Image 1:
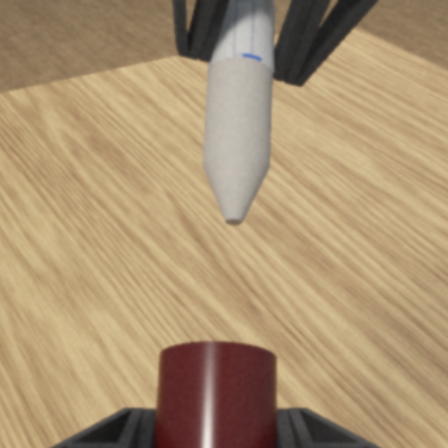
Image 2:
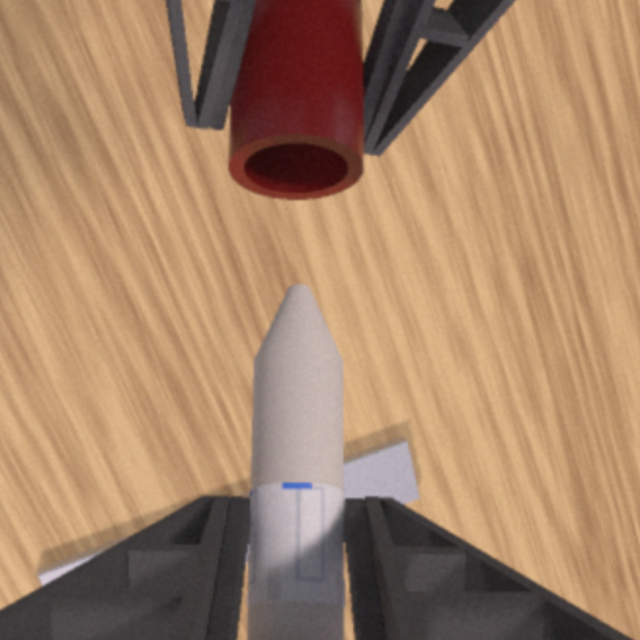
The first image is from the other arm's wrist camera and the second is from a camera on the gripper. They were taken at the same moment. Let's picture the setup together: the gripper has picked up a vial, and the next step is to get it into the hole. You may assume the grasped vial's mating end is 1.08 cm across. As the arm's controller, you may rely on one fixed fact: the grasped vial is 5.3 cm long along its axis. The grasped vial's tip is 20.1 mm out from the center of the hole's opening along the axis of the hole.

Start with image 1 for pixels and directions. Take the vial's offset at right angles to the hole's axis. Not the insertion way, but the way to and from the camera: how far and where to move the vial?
6.6 mm farther from the camera
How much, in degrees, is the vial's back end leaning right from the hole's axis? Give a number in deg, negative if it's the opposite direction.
1
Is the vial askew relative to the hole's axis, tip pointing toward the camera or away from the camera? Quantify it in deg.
Away, 2°
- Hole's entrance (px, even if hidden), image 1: (218, 358)
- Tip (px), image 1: (233, 222)
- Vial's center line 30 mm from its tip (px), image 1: (241, 55)
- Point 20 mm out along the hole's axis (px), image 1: (221, 240)
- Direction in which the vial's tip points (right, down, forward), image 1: [-0.05, 0.96, -0.26]
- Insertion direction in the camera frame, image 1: [-0.03, 0.95, -0.30]
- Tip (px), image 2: (299, 288)
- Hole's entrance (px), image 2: (296, 169)
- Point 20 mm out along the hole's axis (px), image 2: (294, 307)
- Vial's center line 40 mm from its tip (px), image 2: (295, 619)
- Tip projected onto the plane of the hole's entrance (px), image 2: (300, 143)
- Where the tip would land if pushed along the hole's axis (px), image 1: (230, 346)
